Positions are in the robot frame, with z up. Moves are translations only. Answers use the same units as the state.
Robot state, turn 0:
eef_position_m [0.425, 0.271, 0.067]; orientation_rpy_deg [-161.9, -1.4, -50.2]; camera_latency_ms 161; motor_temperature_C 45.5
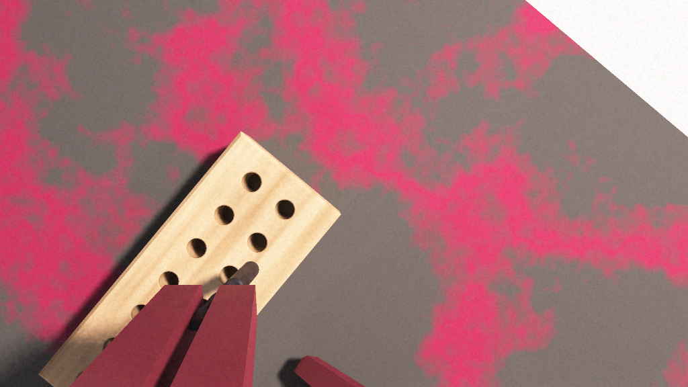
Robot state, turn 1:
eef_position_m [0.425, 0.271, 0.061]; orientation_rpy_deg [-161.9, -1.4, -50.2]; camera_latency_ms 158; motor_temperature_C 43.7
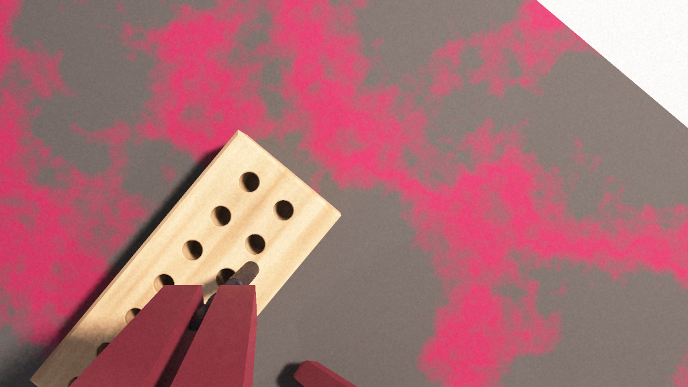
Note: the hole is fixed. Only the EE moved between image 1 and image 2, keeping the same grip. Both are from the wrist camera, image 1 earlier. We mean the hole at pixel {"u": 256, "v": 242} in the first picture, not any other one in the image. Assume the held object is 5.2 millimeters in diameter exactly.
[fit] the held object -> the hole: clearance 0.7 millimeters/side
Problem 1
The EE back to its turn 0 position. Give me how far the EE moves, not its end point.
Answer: [0.000, 0.000, 0.006]

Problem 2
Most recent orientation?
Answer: [-161.9, -1.4, -50.2]

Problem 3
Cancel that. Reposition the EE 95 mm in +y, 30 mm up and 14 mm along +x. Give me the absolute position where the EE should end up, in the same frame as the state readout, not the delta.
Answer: [0.439, 0.366, 0.091]
